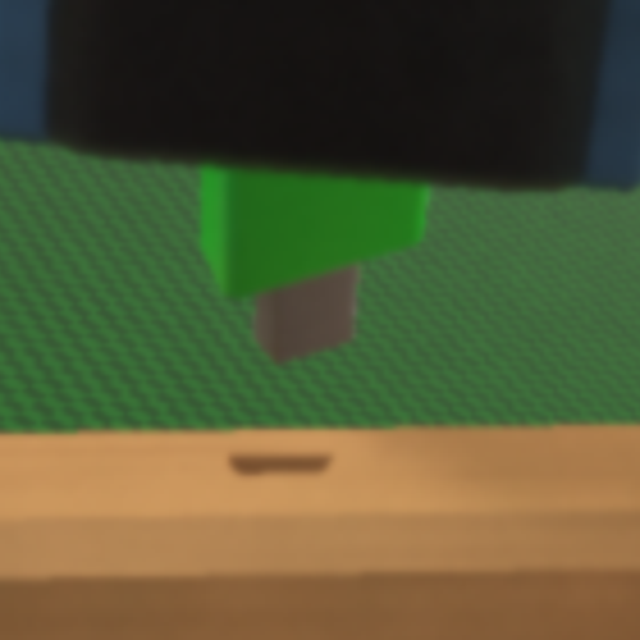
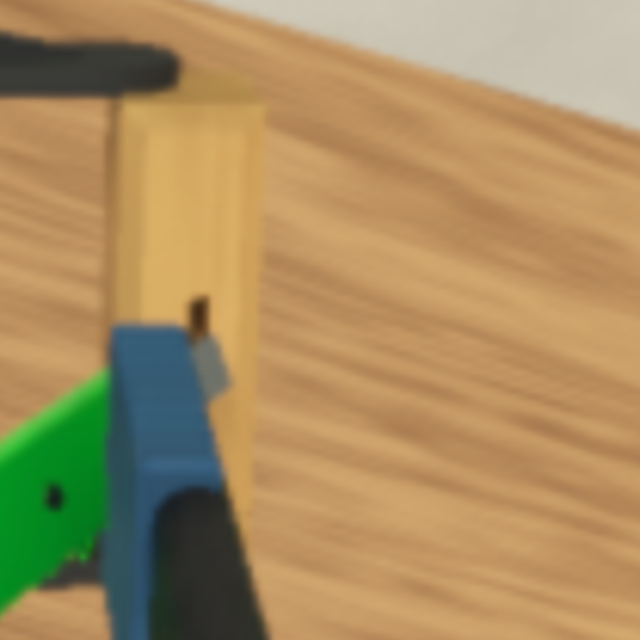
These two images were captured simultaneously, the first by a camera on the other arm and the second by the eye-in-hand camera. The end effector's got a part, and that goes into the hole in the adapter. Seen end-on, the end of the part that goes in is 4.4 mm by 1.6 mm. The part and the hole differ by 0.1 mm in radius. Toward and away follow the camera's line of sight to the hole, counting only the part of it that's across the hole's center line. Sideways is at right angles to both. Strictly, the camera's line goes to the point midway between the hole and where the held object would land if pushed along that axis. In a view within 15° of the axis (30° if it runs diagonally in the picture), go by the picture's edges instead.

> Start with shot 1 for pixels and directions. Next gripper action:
Swing the part's back end 2 degrees to the left and 30 degrees away from the viewer, pivoting on its leading end. Roll it 22 degrees clockwise, as seen from its back end. Move the part 1 mm to the left and 1 mm toward the viewer. Then slide it straight in.
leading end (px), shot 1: (308, 339)
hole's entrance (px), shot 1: (279, 464)
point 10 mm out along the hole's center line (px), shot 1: (273, 249)
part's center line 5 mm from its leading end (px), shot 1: (311, 269)
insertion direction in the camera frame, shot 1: [0.01, 0.83, 0.56]
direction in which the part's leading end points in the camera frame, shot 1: [-0.05, 0.44, 0.90]
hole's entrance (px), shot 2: (197, 323)
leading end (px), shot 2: (216, 360)
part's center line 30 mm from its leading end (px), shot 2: (39, 495)
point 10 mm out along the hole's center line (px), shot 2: (212, 361)
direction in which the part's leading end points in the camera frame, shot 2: [0.51, -0.23, 0.83]
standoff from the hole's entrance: 5 mm
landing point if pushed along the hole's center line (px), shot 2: (207, 339)
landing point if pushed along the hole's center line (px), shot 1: (310, 454)
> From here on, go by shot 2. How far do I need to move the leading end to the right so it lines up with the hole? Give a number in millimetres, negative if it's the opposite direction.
0
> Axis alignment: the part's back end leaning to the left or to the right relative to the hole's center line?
left
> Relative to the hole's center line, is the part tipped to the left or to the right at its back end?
left
